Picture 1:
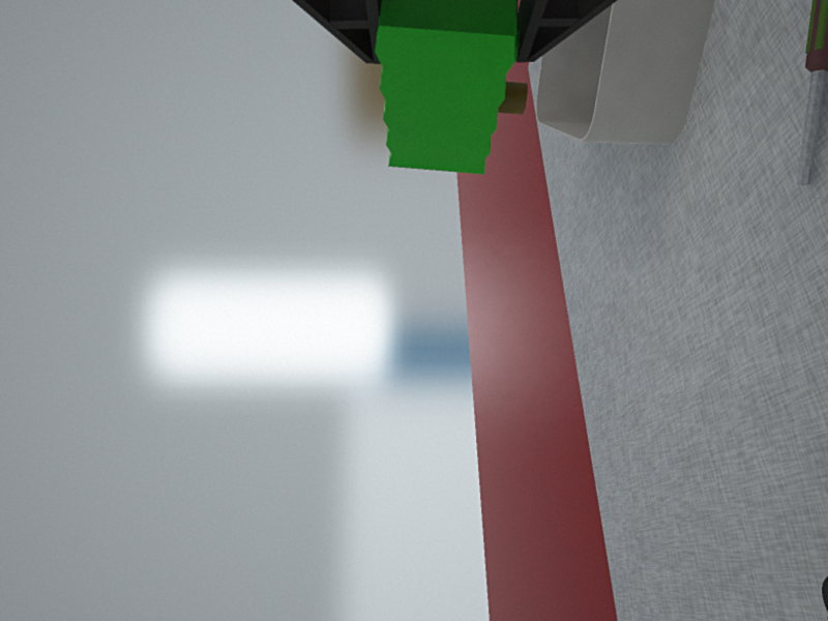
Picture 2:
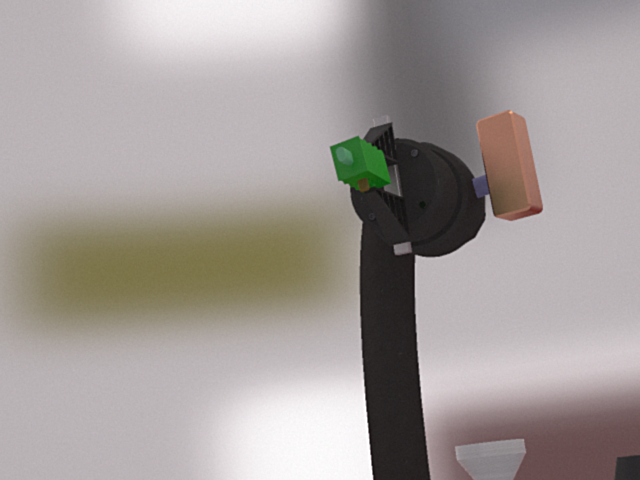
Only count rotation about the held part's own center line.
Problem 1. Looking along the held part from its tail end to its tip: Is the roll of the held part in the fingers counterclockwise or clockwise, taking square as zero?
clockwise
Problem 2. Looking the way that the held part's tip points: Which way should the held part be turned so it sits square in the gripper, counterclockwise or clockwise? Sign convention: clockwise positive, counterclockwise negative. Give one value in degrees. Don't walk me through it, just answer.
-5.7
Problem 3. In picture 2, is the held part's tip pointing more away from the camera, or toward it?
toward
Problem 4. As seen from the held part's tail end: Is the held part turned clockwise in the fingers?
yes
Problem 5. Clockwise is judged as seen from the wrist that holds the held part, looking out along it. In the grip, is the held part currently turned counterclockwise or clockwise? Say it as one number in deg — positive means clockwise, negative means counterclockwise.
+5.7
